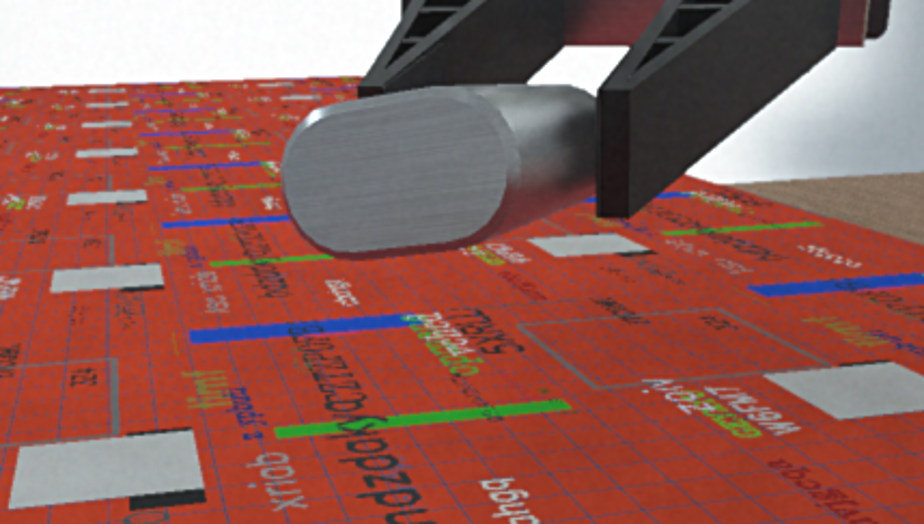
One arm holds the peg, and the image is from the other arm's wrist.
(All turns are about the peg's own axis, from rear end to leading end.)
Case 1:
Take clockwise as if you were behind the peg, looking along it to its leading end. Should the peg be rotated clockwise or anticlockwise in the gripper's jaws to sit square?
Anticlockwise

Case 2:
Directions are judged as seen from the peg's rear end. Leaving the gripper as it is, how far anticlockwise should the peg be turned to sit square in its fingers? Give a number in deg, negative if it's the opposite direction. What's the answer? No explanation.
9

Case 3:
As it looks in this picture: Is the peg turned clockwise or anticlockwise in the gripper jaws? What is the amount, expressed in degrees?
9° anticlockwise

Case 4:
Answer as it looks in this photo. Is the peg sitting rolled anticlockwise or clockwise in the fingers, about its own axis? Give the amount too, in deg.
9° anticlockwise
